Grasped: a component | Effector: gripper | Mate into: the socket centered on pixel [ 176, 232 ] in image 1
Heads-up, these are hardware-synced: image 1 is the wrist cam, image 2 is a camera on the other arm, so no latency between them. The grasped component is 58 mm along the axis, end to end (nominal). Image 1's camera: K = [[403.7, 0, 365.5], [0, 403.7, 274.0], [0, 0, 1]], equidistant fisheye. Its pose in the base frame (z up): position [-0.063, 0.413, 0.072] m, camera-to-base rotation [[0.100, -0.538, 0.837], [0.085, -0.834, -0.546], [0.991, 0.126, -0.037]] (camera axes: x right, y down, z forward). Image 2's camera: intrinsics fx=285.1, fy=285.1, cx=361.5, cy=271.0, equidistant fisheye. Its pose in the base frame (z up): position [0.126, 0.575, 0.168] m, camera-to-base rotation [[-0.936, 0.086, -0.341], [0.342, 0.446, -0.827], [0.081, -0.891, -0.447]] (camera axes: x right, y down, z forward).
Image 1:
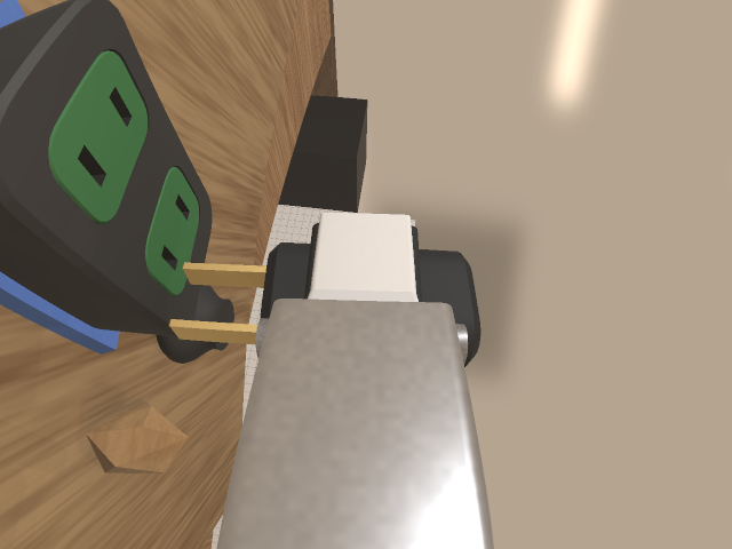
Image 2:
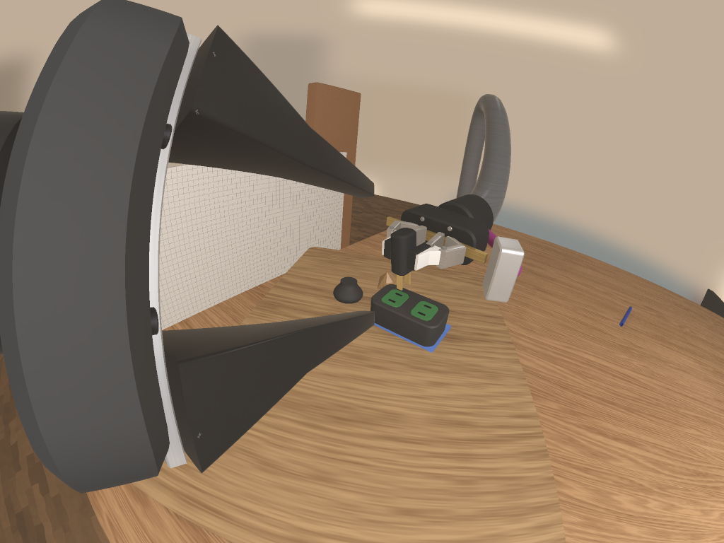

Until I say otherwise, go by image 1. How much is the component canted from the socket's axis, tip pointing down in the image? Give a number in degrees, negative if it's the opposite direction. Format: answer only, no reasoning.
-1
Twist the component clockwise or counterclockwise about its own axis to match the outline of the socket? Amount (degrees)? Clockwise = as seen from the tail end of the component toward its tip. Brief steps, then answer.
Across its tip, its midline runs from [172, 332] to [186, 270]
Matched to the socket, that would run from [174, 334] to [185, 268]
So it's rolled about 8° clockwise
Answer: 8° counterclockwise
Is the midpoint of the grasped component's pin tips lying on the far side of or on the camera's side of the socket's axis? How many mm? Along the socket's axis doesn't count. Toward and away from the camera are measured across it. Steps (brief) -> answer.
Image 1: tip at [179, 300], socket at [176, 232]
Image 2: tip at [403, 286], socket at [395, 297]
Let g be the gap along the axis, d the offset away from image 1's camera, and s the offset downward in image 1
s ≈ 14.3 mm
In image 1 it looks 0.5 mm out along the axis: 0.89 g + 0.45 d - 0.04 s = 0.5
In image 2 it looks 6.9 mm across the axis (right is positive): -1.0 d + 0.06 s = 6.9
Solving: g = 4.3 mm, d = -6.0 mm
Answer: 6.0 mm to the camera's side
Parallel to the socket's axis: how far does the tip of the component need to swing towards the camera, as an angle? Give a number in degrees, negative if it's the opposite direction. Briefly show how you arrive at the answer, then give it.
Tip at [179, 300]
50 mm back along its center line: [426, 311]
If it were straight, that would be at [431, 309]
The difference has a component of 4.4 px away from the camera
At about 0.97 px/mm, that's 4.4 / 0.97 = 4.5 mm
Its tail end leans asin(4.5 / 50) = 5° that way, so its tip points towards the camera
Answer: -5
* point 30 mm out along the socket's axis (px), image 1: [309, 233]
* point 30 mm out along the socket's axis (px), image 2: [398, 270]
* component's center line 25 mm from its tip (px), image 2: [403, 264]
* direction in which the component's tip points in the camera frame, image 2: [0.07, 0.87, 0.49]
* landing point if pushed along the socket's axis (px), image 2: [403, 290]
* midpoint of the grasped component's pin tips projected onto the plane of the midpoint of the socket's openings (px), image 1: [161, 299]
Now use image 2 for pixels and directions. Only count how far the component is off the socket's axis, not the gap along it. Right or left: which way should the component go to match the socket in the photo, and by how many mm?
Left, 6.7 mm
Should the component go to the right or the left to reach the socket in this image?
The left
